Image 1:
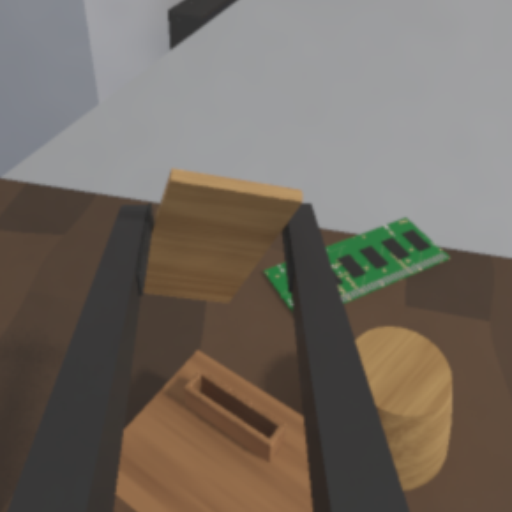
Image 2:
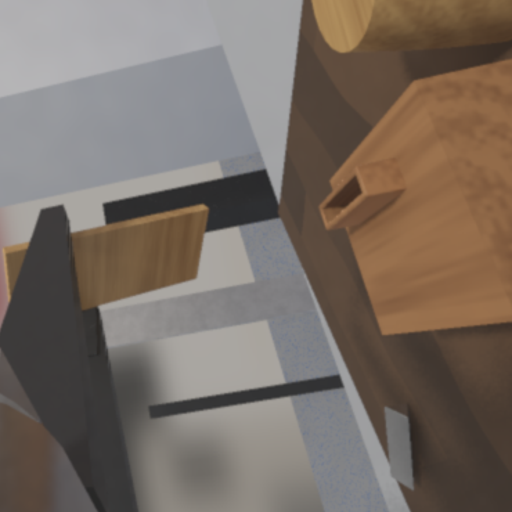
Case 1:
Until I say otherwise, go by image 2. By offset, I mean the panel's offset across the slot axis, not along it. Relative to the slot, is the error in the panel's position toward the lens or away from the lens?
Away from the lens
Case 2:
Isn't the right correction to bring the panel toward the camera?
Yes
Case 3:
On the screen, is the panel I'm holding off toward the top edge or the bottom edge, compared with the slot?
bottom
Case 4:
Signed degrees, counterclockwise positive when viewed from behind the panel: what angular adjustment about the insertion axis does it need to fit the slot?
-37
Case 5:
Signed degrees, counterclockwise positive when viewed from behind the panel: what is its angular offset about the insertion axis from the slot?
+37
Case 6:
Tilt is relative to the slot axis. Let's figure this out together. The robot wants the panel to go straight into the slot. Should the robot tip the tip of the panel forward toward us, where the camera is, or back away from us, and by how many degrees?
Forward toward us, 25 degrees.
